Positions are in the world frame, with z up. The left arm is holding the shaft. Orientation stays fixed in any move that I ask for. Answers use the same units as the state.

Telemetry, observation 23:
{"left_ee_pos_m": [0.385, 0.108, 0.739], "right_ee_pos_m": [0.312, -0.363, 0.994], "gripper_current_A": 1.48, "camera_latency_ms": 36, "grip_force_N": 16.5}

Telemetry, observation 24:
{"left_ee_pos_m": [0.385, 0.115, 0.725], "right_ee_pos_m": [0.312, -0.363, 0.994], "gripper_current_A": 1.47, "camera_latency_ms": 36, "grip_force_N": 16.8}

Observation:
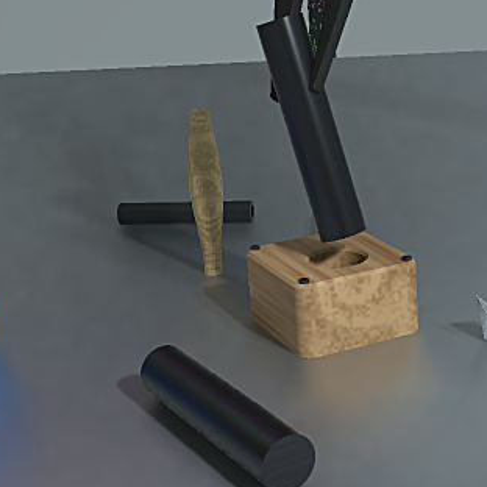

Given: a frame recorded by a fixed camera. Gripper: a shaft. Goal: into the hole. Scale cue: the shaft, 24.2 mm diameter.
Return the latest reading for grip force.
16.8 N
